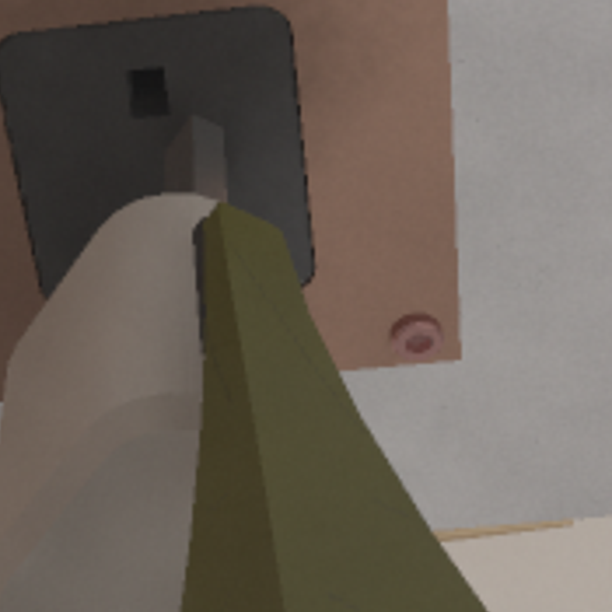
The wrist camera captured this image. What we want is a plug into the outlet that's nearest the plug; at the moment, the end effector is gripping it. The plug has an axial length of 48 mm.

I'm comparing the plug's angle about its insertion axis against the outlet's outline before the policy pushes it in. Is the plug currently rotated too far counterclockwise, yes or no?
No.
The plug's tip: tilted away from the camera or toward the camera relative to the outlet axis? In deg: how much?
away, 0.9 degrees
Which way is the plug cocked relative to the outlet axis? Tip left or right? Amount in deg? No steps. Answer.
right, 1.7 degrees
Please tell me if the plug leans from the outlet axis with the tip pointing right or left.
right
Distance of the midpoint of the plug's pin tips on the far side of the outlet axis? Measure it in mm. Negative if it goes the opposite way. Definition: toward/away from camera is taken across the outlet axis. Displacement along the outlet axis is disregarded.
3.7
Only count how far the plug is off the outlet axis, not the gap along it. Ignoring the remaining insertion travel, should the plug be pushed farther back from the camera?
No.
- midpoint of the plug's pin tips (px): [146, 203]
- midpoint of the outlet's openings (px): [159, 169]
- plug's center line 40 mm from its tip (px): [138, 482]
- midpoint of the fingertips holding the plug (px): [128, 365]
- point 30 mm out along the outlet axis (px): [166, 363]
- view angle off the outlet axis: 38.5 degrees
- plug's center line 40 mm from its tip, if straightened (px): [151, 486]
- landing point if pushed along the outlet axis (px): [145, 195]
